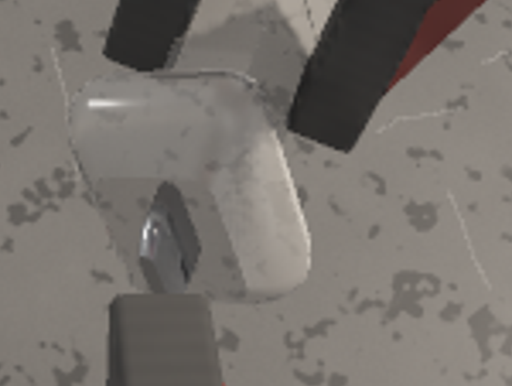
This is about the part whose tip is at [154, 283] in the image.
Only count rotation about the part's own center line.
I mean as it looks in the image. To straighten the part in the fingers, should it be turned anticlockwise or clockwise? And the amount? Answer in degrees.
clockwise, 32 degrees
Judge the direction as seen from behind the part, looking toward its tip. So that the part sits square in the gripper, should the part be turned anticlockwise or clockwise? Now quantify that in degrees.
anticlockwise, 32 degrees
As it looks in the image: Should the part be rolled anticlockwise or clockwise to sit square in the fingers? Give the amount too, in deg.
clockwise, 32 degrees
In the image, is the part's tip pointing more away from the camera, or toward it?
toward
